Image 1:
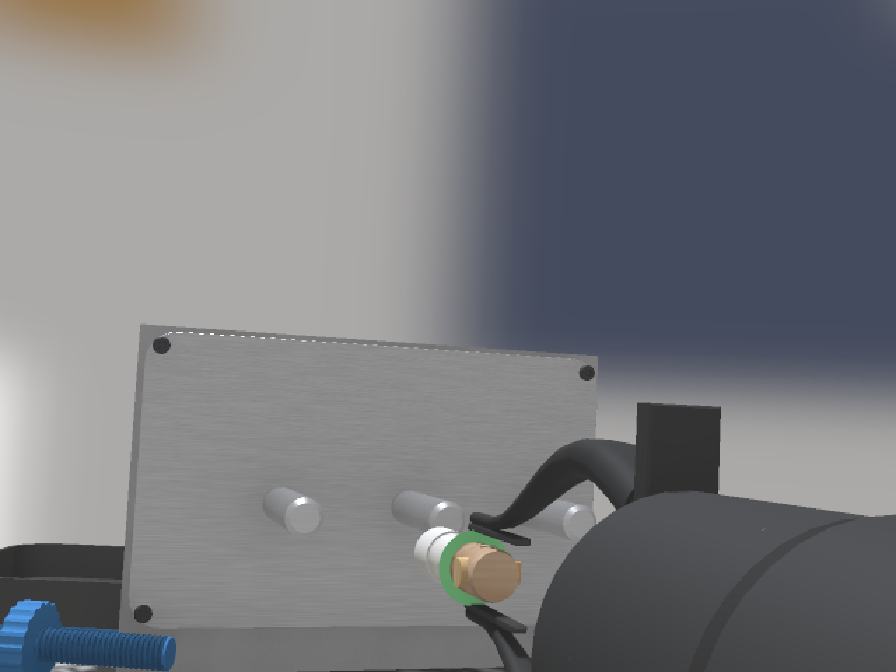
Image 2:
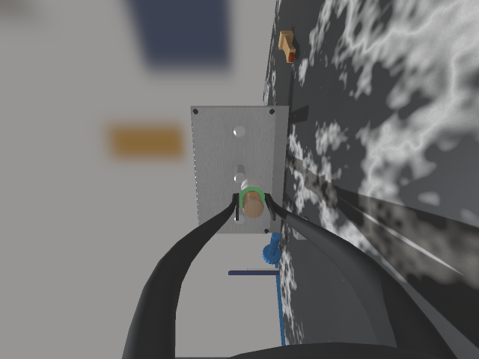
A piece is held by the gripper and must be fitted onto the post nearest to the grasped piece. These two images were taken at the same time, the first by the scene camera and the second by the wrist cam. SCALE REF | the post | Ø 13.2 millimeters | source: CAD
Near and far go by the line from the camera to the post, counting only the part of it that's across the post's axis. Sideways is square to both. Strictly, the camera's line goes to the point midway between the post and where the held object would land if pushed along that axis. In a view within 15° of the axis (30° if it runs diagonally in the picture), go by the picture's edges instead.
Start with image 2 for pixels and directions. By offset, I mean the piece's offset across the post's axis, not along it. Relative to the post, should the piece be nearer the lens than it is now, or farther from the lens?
Nearer
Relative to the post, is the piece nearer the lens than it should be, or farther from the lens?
Farther
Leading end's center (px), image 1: [438, 553]
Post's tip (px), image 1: [448, 521]
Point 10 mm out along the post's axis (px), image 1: [457, 524]
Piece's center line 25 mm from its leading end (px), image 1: [462, 562]
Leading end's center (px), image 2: [249, 186]
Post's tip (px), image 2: [240, 179]
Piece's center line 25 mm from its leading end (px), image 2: [251, 194]
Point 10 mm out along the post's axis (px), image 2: [240, 181]
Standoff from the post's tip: 8.4 mm
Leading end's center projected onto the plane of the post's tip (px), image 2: [249, 184]
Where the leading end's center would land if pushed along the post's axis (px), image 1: [431, 549]
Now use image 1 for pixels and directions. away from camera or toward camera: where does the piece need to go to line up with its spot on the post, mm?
away from camera, 2.1 mm
